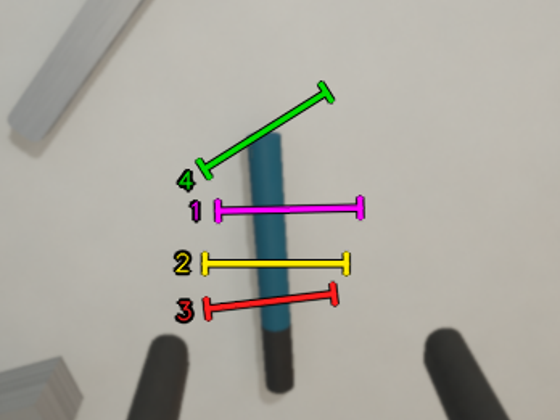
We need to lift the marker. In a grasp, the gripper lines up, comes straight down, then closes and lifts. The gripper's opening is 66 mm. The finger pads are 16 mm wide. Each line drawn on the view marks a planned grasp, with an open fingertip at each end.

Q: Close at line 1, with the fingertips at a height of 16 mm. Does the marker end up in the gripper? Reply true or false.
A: false
